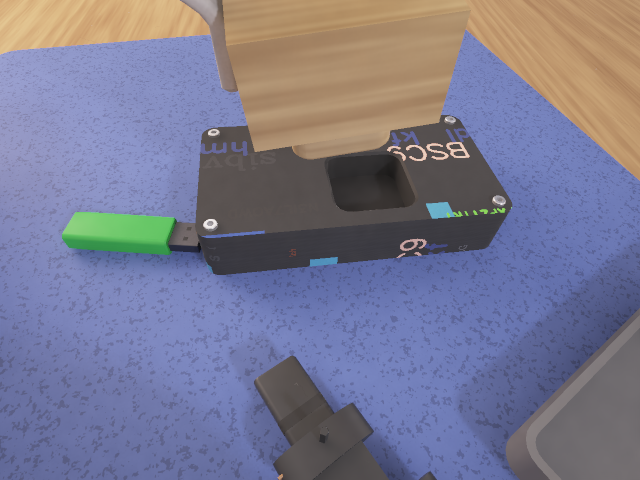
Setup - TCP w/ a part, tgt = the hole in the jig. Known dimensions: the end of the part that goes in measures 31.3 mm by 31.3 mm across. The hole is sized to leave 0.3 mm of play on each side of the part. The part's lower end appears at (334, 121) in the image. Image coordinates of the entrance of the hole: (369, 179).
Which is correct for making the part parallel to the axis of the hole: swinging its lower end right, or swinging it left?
Left
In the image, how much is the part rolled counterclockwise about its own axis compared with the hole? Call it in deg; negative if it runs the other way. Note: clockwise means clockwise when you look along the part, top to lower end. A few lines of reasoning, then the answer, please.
Across its lower end, its midline runs from (290, 128) to (378, 114)
Matched to the hole, that would run from (290, 127) to (378, 115)
So it's rolled about 1° counterclockwise
Final answer: 1
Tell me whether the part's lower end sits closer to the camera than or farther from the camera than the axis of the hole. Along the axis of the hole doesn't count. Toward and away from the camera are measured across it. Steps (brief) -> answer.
Lower end at (334, 121), hole at (369, 179)
Gap along the axis ≈ 29.8 mm
Pushed straight in, it lands at (329, 187)
Its miss has a component of 12.8 px closer to the camera
Scale that way ≈ 1.71 px/mm
Offset = 12.8 / 1.71 = 7.5 mm
Final answer: Closer
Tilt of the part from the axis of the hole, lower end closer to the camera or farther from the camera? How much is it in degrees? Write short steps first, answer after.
If it were straight, the part would be seen about 56° from end-on
It's seen about 47° from end-on
Its top leans 56 - 47 = 9° closer to the camera, so its lower end points farther from the camera
Final answer: Farther, 9°
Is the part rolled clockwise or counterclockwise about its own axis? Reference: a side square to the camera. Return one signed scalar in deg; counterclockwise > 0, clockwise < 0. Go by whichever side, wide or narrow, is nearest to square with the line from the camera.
10
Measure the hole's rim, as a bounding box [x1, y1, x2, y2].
[324, 151, 419, 211]
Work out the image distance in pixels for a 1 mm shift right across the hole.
2.5
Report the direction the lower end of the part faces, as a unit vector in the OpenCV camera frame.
[0.04, 0.50, 0.86]
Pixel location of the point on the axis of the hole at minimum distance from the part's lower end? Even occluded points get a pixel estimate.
(381, 113)
